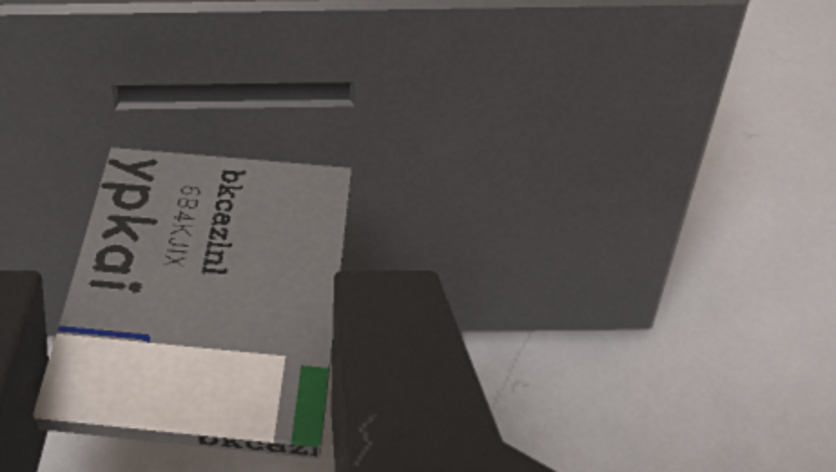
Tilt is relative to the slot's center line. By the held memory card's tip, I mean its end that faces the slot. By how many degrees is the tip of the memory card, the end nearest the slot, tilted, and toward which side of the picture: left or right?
7° to the right
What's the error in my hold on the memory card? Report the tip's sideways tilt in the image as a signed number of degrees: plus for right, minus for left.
7°
